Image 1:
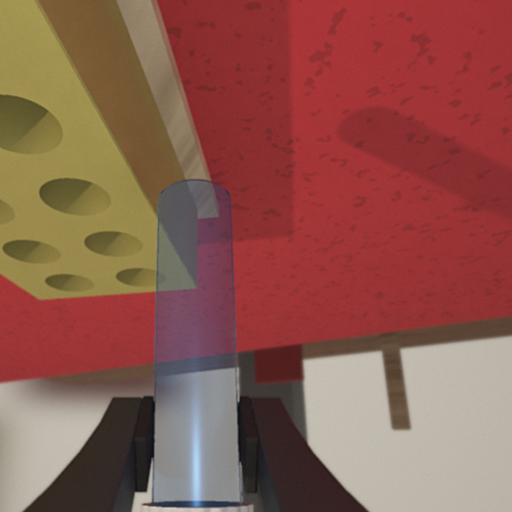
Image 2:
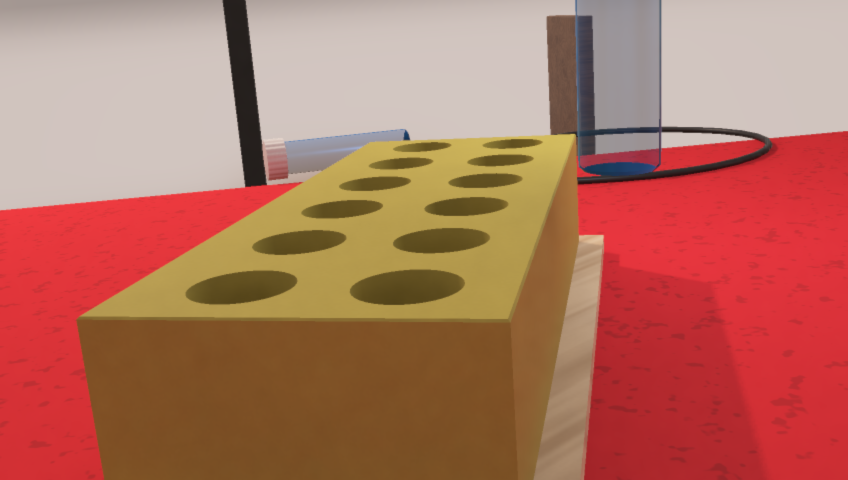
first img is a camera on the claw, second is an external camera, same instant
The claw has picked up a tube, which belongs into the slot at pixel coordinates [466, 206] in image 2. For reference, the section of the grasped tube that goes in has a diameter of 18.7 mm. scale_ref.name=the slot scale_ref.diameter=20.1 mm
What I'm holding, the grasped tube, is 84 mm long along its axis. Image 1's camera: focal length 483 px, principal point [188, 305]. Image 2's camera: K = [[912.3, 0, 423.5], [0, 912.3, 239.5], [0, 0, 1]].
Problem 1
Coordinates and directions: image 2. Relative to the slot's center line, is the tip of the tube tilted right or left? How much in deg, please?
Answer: left, 0.4°

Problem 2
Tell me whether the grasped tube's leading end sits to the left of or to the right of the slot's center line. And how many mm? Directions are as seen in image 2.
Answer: right, 36 mm

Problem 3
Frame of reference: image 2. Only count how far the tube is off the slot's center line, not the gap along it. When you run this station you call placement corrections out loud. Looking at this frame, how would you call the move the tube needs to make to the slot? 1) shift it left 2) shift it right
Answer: 1
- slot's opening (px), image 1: [75, 198]
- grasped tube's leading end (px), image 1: [194, 197]
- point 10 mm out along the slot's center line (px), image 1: [72, 229]
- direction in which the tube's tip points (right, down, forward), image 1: [0.00, -0.95, 0.32]
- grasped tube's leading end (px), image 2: [619, 168]
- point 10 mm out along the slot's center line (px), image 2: [463, 164]
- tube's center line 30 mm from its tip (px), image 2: [618, 36]
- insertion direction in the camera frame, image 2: [0.07, 0.97, 0.25]
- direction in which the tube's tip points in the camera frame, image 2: [0.06, 0.97, 0.25]
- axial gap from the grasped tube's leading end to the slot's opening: 7 mm
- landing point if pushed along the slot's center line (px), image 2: [619, 198]
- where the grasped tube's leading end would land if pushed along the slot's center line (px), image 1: [194, 174]

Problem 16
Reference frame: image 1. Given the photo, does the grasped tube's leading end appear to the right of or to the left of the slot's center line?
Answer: right

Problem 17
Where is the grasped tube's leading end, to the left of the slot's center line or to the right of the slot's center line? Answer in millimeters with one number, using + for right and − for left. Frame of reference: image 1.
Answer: +32

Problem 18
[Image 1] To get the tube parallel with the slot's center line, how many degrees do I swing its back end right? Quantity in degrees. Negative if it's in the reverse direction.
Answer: -0.4
